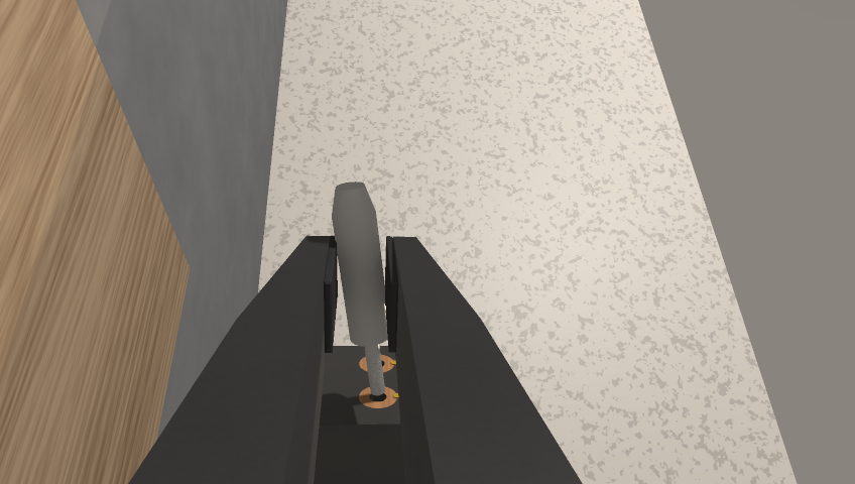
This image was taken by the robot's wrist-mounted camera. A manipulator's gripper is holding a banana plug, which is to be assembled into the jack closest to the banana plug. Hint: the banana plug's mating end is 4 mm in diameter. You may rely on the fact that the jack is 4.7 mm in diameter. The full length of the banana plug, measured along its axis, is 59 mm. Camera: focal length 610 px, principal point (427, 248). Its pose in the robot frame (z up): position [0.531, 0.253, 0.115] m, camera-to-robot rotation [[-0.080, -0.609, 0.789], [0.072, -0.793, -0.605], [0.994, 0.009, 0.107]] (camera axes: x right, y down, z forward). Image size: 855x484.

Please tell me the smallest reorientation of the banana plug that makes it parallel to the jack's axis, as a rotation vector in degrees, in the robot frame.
[7, -2, 0]

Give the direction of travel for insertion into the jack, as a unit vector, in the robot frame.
[-0.28, -0.96, 0.00]

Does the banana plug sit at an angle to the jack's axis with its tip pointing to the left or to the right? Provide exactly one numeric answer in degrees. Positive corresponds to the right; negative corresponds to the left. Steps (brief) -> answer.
Tip at (378, 392)
50 mm back along its center line: (354, 221)
If it were straight, that would be at (381, 219)
The difference has a component of 27.0 px to the left
At about 4.12 px/mm, that's 27.0 / 4.12 = 6.6 mm
Its tail end leans asin(6.6 / 50) = 8° that way, so its tip points to the right
Final answer: 8

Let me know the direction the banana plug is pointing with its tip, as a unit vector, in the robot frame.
[-0.27, -0.95, 0.13]
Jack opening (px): (378, 396)
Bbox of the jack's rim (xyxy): [369, 391, 386, 402]
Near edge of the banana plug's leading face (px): (378, 395)
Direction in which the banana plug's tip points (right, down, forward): [0.08, 0.92, 0.37]
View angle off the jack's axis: 55°
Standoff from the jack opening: 1.3 mm
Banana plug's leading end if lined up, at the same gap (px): (378, 392)
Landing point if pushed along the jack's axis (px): (378, 396)
